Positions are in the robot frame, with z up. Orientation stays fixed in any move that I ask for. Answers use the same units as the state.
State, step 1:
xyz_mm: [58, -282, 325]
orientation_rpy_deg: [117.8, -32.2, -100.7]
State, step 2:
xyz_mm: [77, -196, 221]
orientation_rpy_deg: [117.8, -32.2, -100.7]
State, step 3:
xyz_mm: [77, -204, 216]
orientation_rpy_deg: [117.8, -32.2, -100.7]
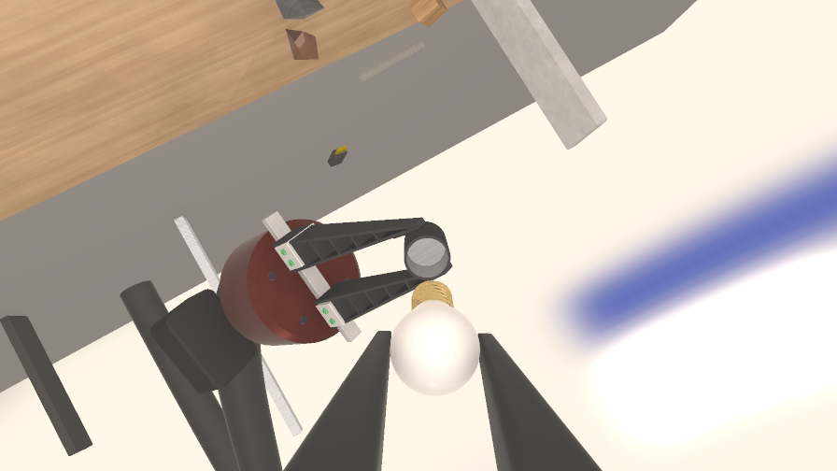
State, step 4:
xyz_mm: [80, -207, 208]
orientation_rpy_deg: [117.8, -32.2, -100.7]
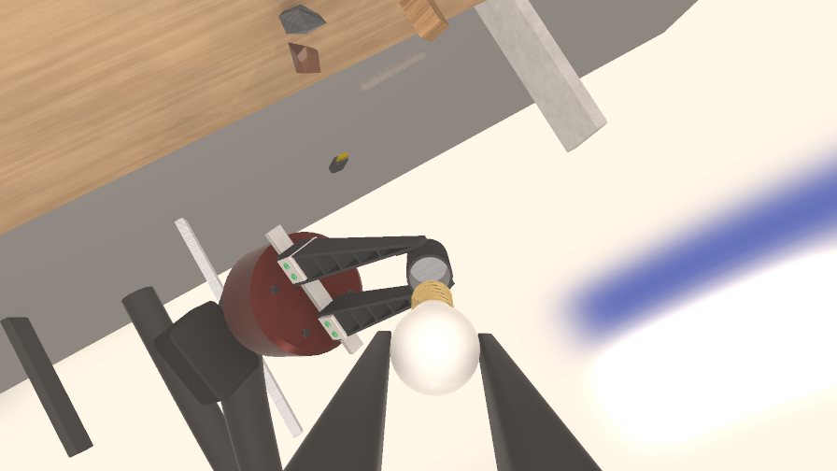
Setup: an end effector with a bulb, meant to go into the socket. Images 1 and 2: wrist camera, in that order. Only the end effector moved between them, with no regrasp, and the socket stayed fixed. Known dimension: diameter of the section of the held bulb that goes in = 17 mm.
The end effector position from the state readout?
[80, -207, 208]

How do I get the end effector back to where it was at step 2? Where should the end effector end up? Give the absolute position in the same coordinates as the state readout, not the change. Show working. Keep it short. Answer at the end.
Now at [80, -207, 208]
Move by [-3, 11, 13]
x: 80 - 3 = 77
y: -207 + 11 = -196
z: 208 + 13 = 221
Answer: [77, -196, 221]
